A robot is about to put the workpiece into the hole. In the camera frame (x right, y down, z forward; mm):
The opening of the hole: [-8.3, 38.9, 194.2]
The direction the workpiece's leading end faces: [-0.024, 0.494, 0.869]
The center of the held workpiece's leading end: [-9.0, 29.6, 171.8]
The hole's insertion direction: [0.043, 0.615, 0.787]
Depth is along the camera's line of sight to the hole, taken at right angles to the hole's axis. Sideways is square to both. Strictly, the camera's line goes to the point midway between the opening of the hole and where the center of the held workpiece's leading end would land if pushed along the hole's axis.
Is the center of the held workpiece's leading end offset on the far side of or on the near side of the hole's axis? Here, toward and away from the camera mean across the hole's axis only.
Near side
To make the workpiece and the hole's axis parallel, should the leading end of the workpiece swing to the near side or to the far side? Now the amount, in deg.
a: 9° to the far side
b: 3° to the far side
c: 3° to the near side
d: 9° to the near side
d
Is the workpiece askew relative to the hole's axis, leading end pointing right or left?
Left
